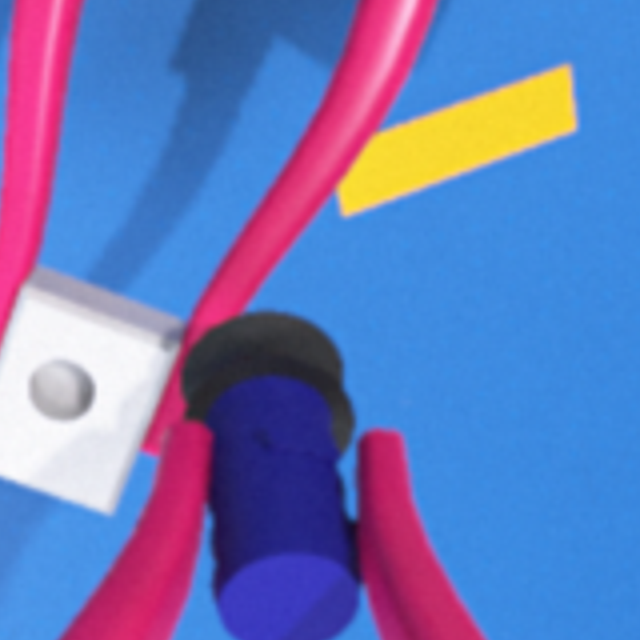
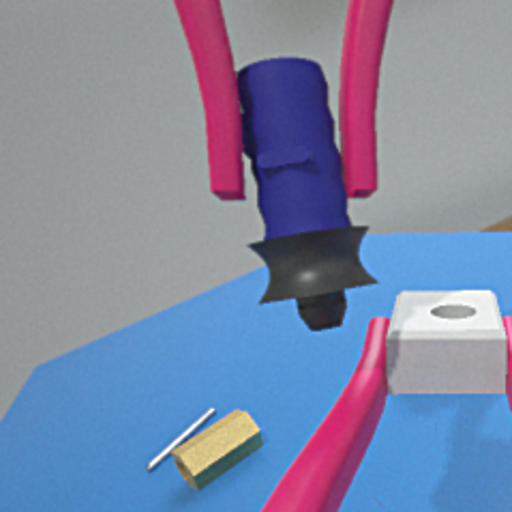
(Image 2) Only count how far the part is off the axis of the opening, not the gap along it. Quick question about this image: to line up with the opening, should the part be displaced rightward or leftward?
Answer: It should be displaced rightward.
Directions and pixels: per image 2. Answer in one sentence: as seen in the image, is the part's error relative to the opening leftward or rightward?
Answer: Its error is leftward.
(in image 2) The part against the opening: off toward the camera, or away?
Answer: toward the camera
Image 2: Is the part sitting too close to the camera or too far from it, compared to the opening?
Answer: Too close
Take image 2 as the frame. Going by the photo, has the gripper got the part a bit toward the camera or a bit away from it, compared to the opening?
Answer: A bit toward the camera, 17.8 mm.
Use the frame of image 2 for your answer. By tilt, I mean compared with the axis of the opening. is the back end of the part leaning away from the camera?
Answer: yes
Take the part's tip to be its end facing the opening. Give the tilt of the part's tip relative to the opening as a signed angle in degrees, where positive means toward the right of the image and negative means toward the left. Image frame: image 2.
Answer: +8°
